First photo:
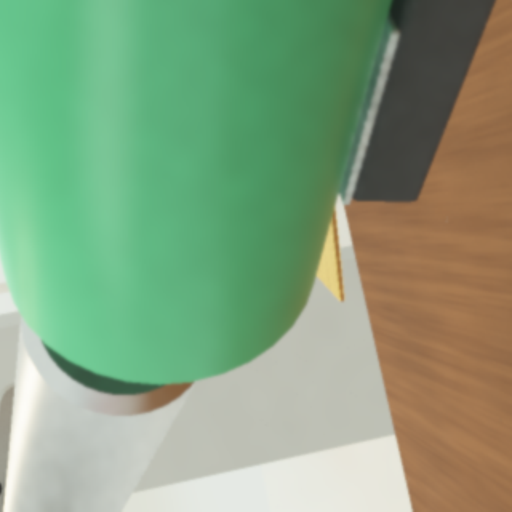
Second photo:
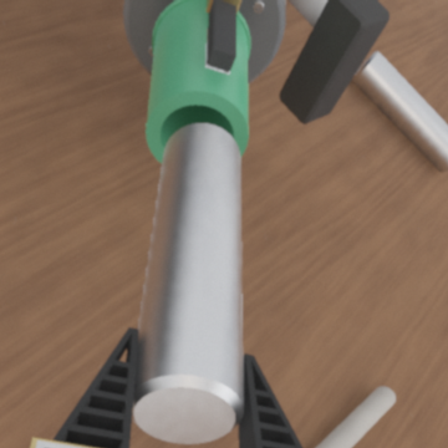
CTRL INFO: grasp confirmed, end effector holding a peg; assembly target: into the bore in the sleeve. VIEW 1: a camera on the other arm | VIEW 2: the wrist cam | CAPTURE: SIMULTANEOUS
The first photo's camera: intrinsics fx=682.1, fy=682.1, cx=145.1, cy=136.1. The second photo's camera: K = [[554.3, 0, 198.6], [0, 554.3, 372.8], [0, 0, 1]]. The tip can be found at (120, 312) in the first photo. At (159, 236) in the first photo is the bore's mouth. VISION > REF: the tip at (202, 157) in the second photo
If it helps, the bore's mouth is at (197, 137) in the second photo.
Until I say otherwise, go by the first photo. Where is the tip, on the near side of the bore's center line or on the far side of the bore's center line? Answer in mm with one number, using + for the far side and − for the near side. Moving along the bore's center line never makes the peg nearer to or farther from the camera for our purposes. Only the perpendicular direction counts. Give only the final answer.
0
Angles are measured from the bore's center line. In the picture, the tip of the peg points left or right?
right
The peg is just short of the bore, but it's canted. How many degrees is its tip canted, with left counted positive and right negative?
-11°
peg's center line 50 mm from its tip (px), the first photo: (83, 430)
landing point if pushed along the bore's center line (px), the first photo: (115, 240)
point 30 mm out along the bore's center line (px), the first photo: (159, 353)
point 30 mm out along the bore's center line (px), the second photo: (194, 194)
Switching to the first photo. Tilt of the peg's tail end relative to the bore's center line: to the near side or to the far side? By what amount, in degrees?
far side, 5°
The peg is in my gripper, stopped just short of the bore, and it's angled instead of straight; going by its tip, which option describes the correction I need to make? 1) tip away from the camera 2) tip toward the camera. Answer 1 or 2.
1
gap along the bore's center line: 17 mm
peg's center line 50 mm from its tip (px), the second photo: (196, 243)
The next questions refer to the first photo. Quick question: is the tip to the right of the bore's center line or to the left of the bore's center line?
left
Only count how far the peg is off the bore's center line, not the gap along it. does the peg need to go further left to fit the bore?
no
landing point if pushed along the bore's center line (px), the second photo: (203, 126)
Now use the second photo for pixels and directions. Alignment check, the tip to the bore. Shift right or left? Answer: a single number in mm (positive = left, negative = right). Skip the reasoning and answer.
2
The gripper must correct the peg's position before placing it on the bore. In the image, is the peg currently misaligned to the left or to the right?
To the right
